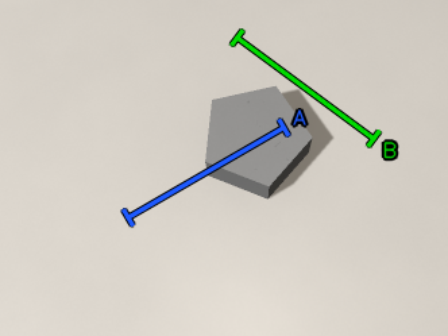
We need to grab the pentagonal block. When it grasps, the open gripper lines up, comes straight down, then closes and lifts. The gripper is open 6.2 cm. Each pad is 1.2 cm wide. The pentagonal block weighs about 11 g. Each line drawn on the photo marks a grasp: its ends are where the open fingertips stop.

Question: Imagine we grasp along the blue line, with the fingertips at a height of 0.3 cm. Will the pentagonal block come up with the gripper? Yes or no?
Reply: No
